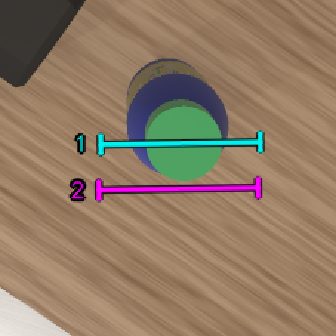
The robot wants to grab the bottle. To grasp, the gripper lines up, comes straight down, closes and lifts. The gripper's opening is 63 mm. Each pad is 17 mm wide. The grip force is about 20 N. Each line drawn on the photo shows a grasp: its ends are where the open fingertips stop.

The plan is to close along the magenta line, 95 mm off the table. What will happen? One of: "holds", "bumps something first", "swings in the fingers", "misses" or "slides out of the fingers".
slides out of the fingers
